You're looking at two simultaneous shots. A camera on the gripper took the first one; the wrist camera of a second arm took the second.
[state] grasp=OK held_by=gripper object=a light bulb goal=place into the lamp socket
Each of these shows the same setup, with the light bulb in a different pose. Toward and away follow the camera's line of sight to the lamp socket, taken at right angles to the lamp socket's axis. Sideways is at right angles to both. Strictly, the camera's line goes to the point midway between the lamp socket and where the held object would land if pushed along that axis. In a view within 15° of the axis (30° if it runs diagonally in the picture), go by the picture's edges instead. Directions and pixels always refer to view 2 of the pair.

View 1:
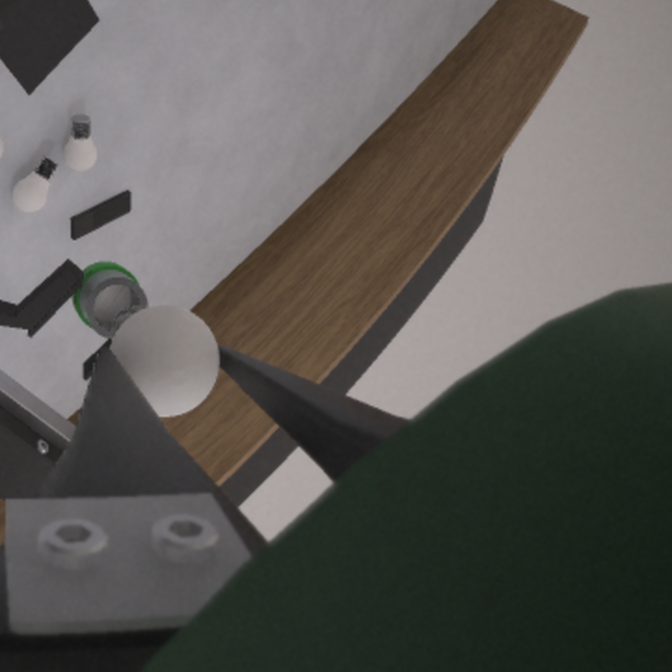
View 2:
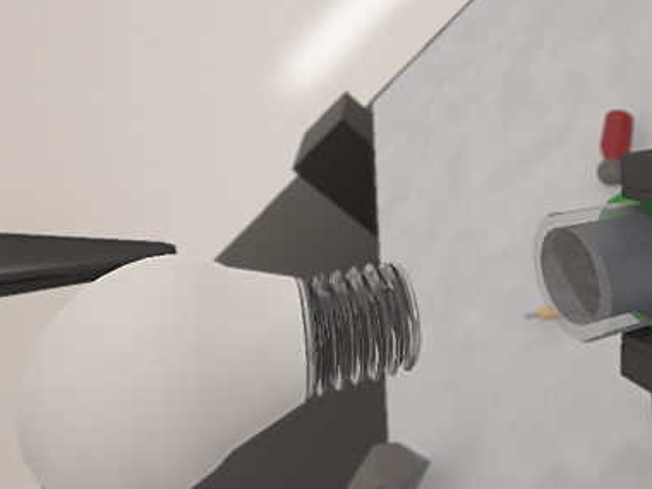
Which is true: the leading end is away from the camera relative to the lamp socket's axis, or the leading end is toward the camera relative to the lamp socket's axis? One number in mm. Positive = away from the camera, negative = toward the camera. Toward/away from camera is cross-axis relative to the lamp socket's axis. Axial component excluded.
0.0
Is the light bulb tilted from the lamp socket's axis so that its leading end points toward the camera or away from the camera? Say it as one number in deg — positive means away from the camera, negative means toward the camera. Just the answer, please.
0
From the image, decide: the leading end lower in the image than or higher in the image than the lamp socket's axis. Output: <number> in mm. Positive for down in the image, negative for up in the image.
0.0

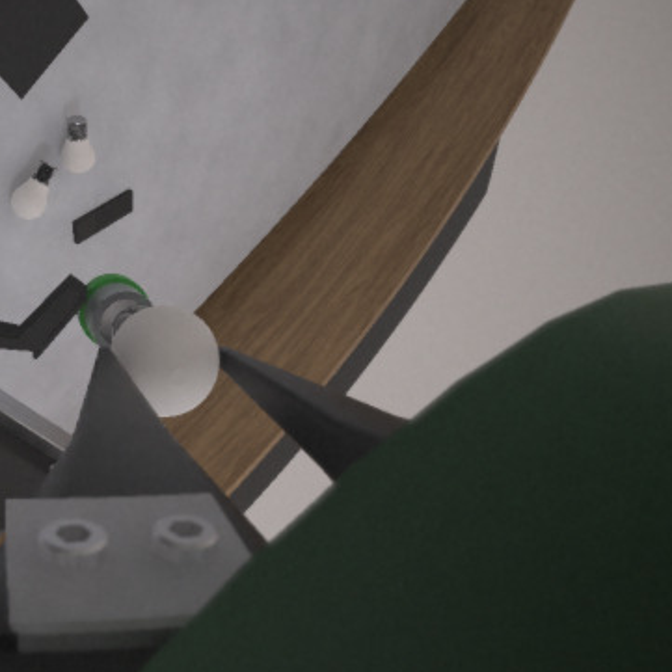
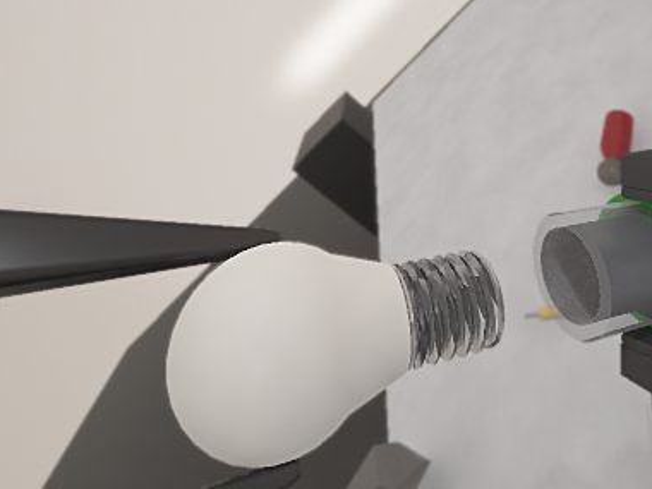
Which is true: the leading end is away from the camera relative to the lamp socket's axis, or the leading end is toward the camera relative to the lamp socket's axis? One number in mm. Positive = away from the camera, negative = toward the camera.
1.9
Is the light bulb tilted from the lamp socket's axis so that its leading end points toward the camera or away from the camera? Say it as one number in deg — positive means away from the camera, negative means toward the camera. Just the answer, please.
0
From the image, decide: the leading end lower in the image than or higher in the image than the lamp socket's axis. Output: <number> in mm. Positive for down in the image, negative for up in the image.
0.3

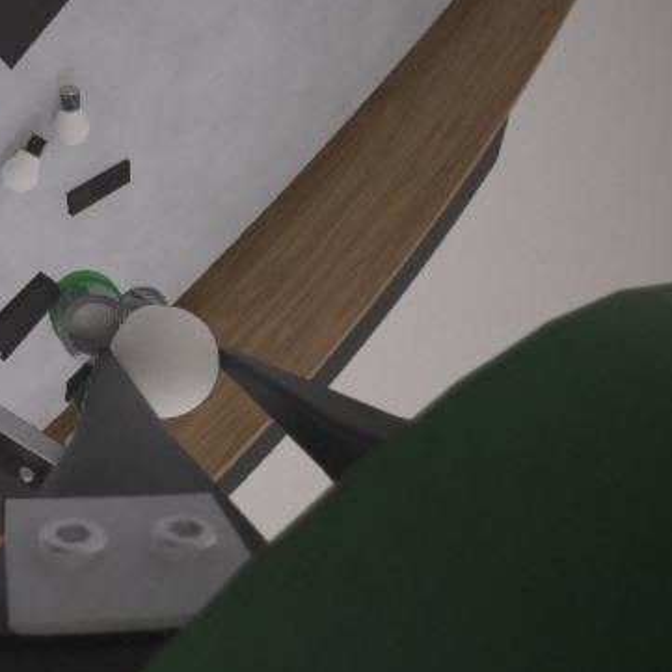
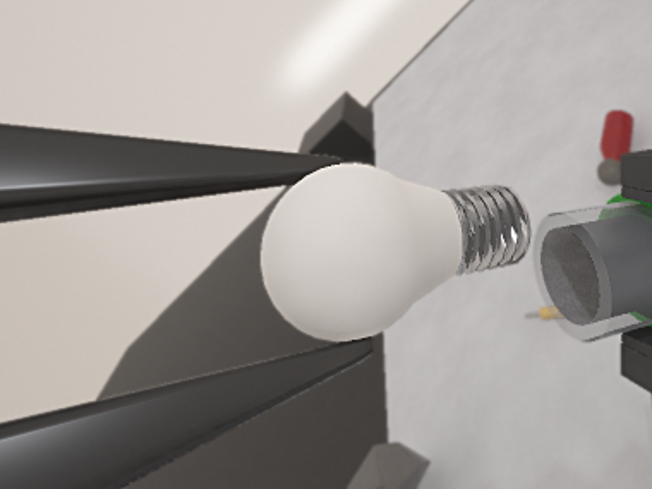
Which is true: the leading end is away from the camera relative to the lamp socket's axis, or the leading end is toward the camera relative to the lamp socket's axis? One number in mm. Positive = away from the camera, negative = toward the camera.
8.8
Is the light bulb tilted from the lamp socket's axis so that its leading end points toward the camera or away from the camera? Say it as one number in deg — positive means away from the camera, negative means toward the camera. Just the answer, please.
8
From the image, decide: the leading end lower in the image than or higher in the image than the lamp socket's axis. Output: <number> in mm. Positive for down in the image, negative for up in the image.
-9.7

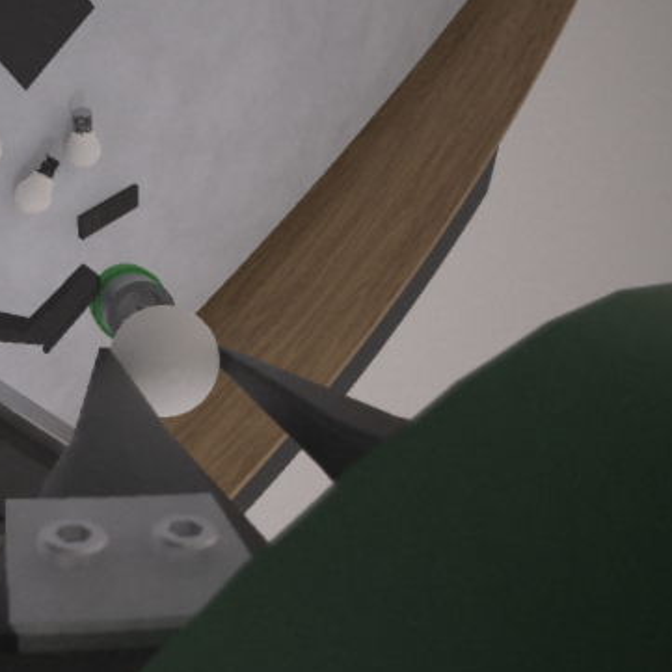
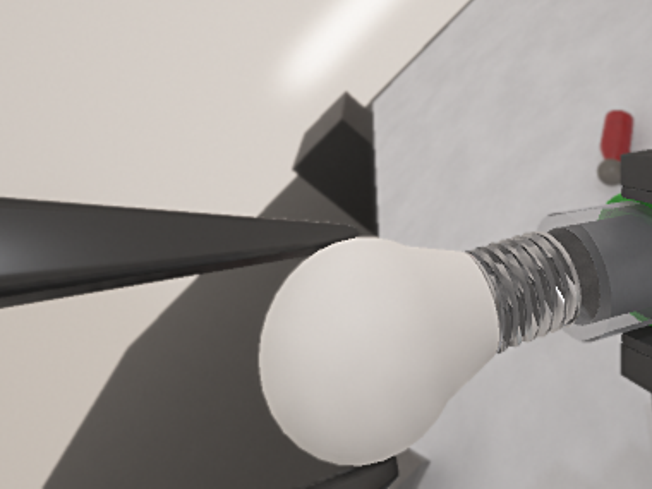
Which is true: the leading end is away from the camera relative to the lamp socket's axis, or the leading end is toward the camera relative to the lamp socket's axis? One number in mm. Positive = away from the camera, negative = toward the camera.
-2.7
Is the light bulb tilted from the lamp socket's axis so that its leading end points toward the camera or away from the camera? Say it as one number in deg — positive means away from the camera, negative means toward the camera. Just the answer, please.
1
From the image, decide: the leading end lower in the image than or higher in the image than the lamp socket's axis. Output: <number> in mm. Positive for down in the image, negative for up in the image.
-0.3

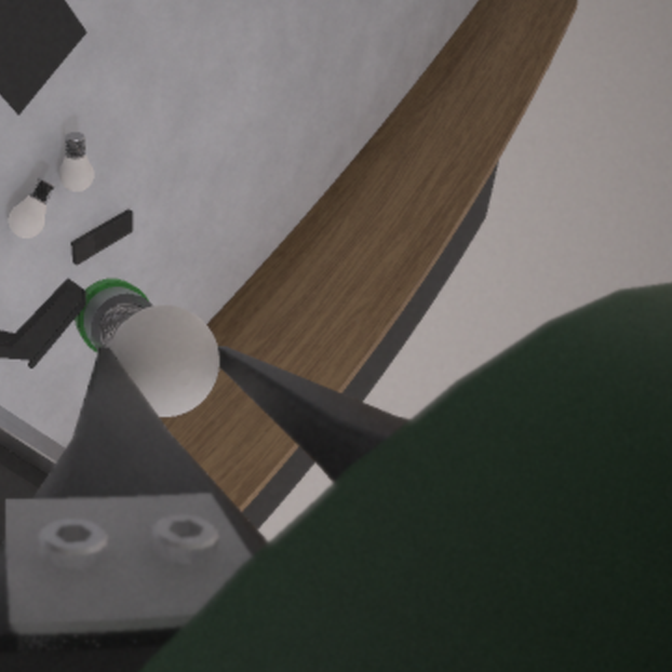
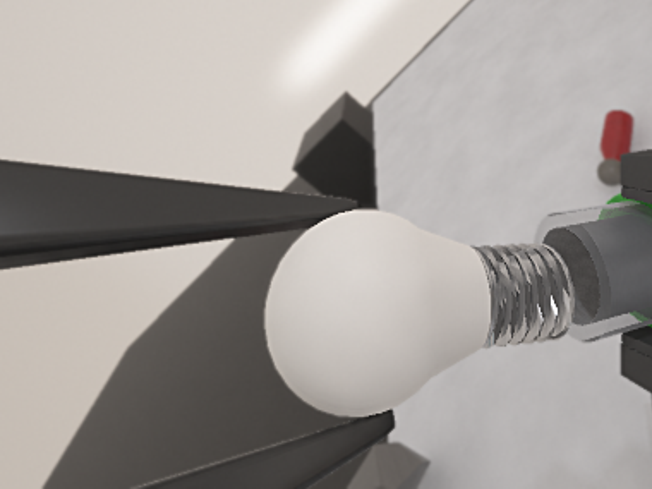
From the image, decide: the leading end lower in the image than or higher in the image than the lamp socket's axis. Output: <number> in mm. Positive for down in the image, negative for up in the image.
1.4
